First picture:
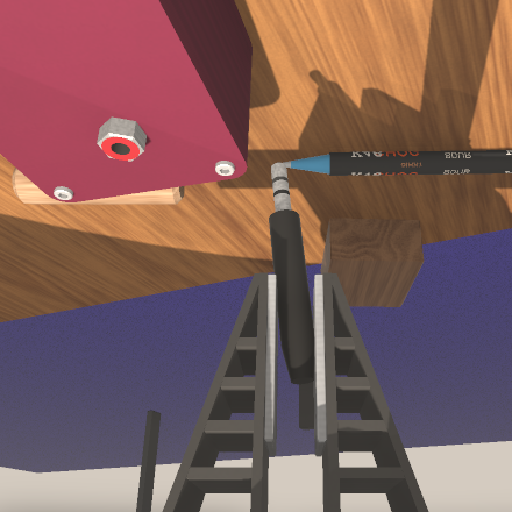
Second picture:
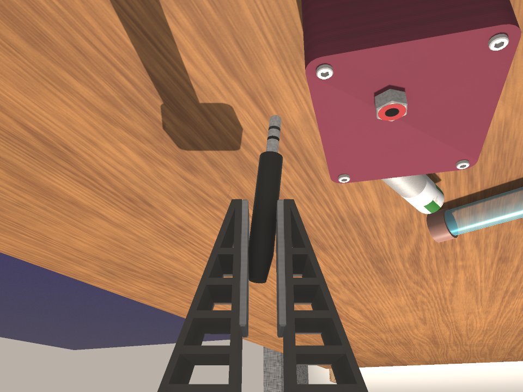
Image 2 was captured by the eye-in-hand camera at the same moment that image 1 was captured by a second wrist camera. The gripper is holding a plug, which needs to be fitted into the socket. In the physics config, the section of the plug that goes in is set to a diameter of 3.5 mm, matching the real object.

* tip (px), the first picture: (278, 165)
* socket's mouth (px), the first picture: (120, 148)
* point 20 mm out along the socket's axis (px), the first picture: (107, 225)
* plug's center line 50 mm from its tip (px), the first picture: (302, 380)
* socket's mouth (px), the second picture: (391, 112)
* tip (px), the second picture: (275, 117)
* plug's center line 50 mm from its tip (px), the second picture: (257, 280)
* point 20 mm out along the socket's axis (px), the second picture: (401, 169)
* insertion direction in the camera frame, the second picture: [0.00, -0.89, 0.45]
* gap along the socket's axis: 3.3 mm
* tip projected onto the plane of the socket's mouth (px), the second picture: (275, 108)
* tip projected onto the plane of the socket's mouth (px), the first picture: (278, 153)
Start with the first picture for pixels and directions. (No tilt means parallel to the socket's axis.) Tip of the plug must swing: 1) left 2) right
2
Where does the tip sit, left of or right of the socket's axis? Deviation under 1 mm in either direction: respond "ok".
right
